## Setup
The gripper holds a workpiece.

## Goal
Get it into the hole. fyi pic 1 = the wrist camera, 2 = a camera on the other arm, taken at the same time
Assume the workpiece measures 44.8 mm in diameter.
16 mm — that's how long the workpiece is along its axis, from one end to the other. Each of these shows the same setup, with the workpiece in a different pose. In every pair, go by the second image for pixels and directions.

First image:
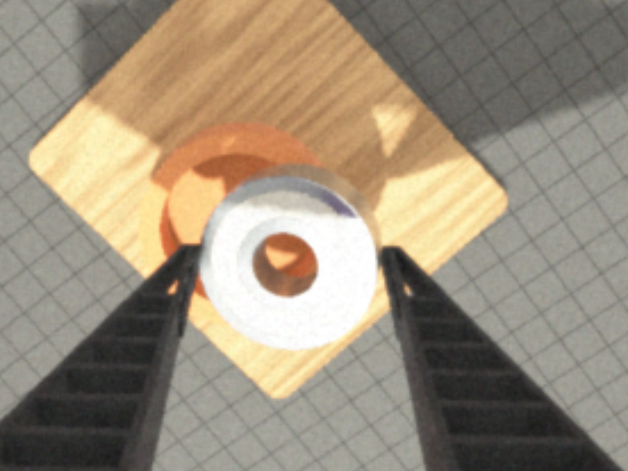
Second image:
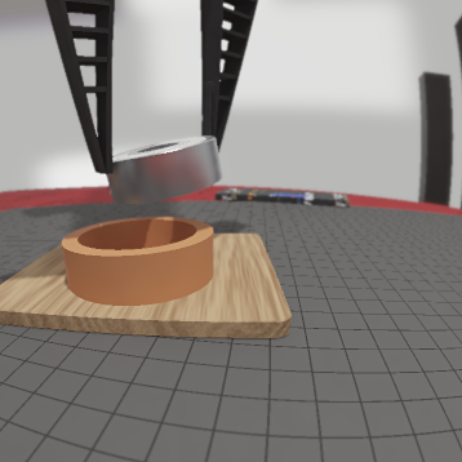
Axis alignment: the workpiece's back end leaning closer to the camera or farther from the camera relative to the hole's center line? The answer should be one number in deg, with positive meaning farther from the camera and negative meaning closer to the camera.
-6
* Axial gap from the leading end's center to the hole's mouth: 16.1 mm

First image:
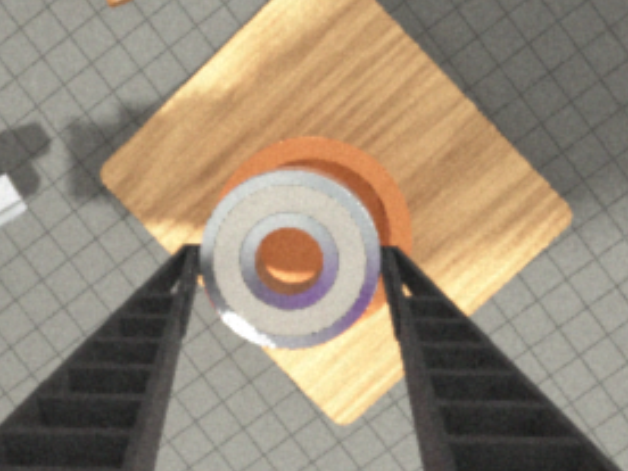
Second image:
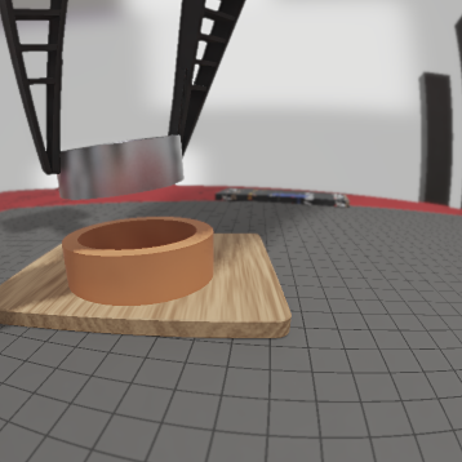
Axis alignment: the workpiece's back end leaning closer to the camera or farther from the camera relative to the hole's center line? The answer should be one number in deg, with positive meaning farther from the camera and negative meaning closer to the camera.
-3
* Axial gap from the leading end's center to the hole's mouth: 18.7 mm

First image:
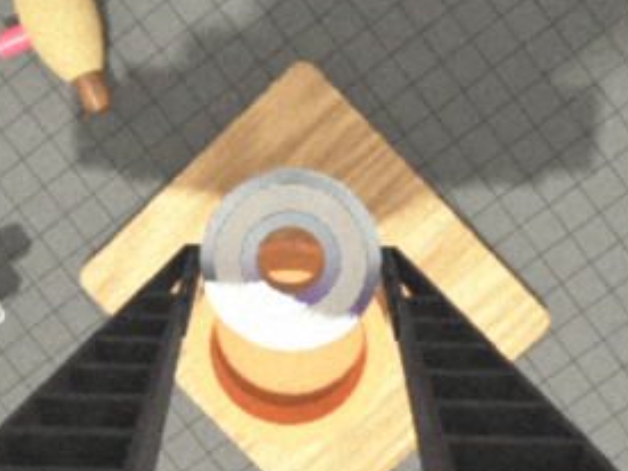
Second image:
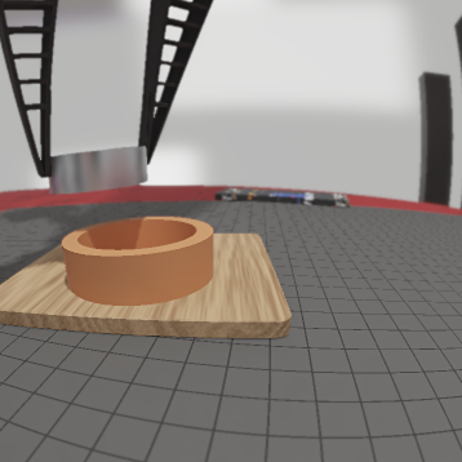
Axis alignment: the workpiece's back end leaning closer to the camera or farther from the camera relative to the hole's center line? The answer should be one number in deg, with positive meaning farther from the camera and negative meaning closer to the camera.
0
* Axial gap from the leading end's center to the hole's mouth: 16.8 mm

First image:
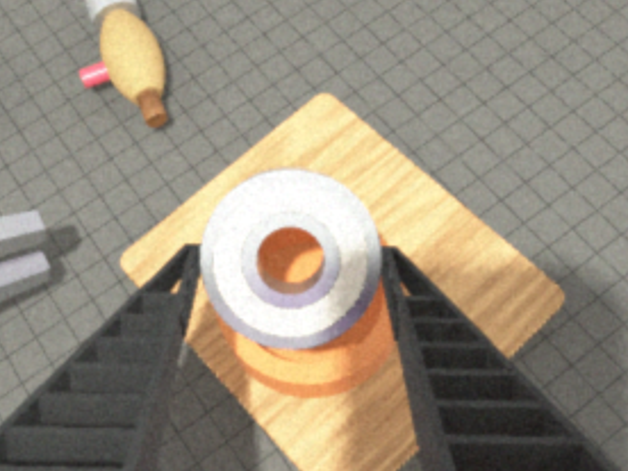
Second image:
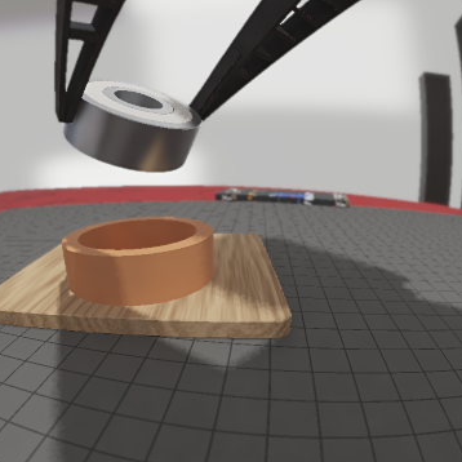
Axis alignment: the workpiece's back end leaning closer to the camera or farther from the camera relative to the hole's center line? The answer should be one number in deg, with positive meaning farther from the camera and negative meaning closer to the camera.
-27
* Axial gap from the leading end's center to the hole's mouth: 34.8 mm
